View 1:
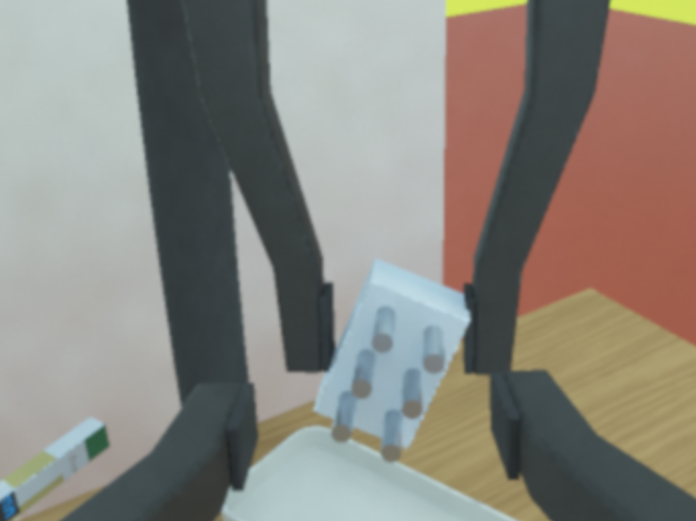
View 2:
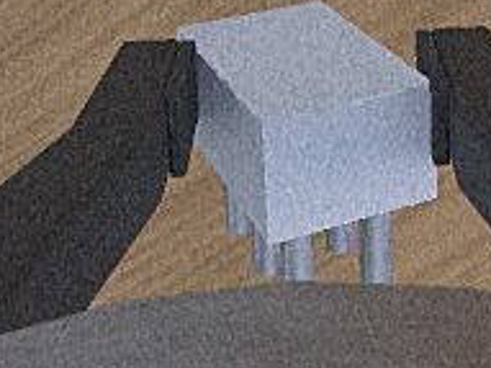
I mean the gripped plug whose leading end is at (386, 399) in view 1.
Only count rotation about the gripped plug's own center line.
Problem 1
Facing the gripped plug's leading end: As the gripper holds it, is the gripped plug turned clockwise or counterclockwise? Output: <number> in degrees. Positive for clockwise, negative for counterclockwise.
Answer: 23

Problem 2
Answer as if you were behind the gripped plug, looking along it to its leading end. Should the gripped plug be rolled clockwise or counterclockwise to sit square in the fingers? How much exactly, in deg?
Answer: 23° clockwise

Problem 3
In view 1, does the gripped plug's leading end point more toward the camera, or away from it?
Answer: Toward
